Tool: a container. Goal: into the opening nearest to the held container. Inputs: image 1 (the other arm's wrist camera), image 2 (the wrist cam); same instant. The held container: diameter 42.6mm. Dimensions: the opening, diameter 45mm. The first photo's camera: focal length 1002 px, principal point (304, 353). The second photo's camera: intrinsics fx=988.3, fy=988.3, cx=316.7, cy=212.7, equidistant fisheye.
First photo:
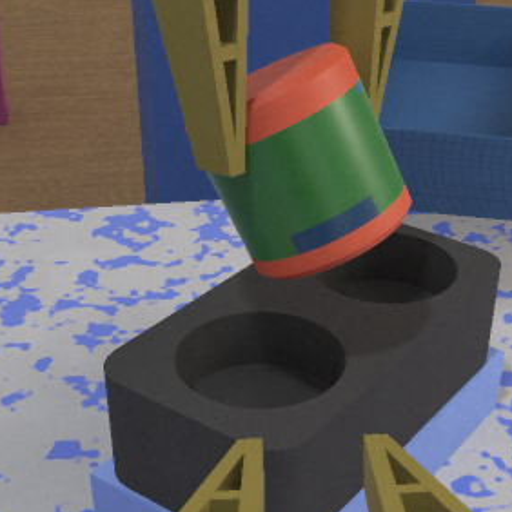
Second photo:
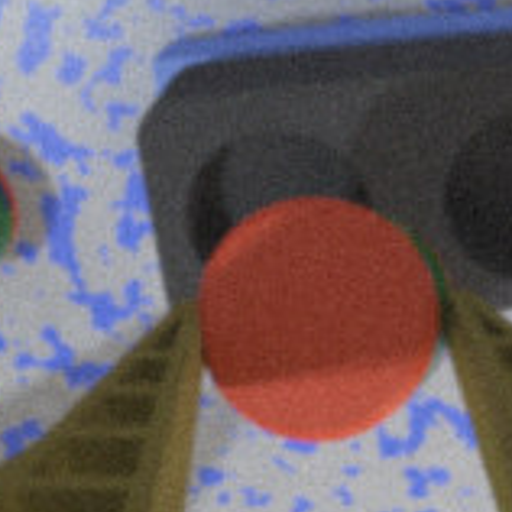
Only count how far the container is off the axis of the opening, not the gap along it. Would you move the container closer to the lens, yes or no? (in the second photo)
Yes
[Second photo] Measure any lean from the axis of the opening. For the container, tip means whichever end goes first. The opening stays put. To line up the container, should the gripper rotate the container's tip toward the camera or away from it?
Rotate the tip 24° toward the camera.
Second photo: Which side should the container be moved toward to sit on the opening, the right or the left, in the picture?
left
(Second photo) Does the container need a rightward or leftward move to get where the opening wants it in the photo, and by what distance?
Leftward, 19.8 mm
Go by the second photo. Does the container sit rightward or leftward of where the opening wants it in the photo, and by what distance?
Rightward, 19.8 mm
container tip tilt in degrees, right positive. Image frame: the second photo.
13
